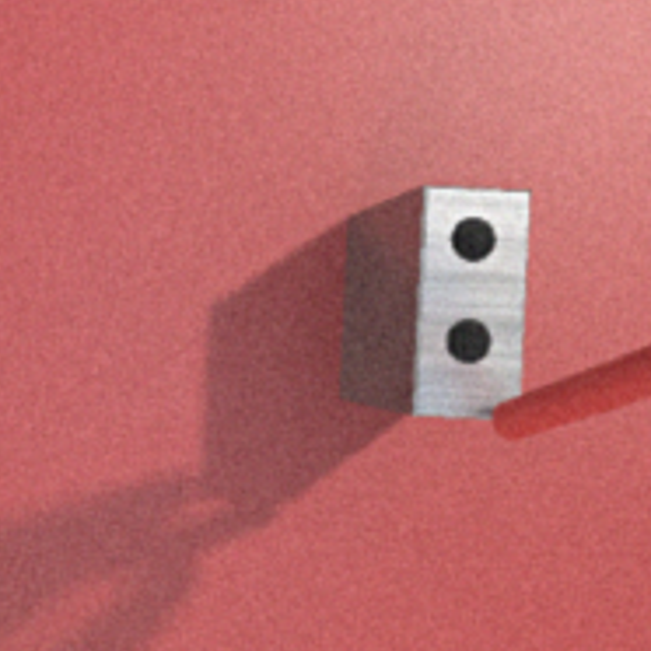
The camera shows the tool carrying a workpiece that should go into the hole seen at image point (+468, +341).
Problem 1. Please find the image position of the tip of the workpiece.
[510, 420]
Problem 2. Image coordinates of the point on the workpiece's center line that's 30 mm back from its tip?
[618, 382]
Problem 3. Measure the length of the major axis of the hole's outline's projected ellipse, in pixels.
46 px
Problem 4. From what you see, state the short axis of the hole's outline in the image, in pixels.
46 px
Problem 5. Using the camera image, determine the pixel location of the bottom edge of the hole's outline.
[466, 364]
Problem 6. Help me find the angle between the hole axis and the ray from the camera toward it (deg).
21.0°
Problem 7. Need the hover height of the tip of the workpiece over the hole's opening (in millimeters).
3.2 mm
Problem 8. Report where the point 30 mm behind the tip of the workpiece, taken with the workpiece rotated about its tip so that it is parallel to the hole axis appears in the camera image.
[593, 436]
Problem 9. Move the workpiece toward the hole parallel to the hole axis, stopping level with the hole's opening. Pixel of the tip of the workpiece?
[502, 419]
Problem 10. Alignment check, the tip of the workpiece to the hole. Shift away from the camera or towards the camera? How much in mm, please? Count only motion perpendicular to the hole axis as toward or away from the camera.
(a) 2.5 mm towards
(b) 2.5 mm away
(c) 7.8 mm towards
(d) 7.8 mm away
c
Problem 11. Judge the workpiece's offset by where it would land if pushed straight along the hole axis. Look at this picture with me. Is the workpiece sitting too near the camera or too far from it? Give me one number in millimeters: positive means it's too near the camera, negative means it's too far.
-7.8 mm
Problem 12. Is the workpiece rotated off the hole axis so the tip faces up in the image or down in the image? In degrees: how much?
down, 16.7°
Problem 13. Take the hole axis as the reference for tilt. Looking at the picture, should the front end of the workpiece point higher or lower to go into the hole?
higher
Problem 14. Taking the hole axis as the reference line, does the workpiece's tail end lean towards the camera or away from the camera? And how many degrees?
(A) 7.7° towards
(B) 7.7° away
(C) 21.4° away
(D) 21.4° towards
B
